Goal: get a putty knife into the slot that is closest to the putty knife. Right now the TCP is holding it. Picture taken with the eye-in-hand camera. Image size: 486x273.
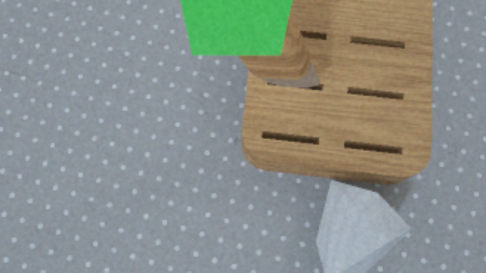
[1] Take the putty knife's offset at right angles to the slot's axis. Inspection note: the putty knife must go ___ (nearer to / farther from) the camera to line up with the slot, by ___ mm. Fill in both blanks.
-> Farther from, 5 mm
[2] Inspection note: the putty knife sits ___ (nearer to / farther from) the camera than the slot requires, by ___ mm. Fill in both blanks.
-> Nearer to, 5 mm
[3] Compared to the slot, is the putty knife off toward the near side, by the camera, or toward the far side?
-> Toward the near side, 5 mm.
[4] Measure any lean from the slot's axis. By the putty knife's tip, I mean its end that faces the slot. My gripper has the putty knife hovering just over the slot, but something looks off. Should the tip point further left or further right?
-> Further left.
